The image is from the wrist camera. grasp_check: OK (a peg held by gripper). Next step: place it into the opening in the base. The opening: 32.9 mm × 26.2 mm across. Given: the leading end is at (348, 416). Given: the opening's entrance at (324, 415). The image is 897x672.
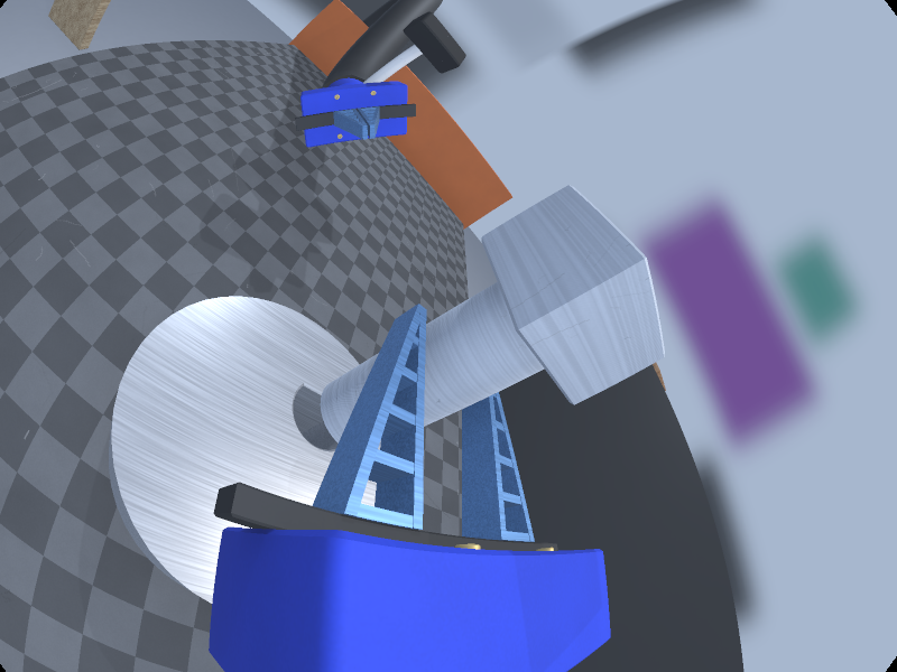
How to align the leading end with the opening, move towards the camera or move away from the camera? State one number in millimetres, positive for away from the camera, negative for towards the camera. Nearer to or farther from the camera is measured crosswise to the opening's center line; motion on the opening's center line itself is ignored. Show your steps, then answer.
Leading end at (348, 416), opening at (324, 415)
Gap along the axis ≈ 20.1 mm
Pushed straight in, it lands at (321, 430)
Its miss has a component of 10.1 px towards the camera
Scale that way ≈ 1.64 px/mm
Offset = 10.1 / 1.64 = 6.2 mm
So: 6.2
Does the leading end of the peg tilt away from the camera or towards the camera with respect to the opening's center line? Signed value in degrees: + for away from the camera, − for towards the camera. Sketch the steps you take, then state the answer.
Leading end at (348, 416)
50 mm back along its center line: (449, 364)
If it were straight, that would be at (444, 368)
The difference has a component of 6.5 px away from the camera
At about 1.37 px/mm, that's 6.5 / 1.37 = 4.7 mm
Its tail end leans asin(4.7 / 50) = 5° that way, so its leading end points towards the camera
So: -5
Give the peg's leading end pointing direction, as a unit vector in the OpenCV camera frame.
[-0.82, 0.47, 0.34]
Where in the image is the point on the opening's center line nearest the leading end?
(351, 400)
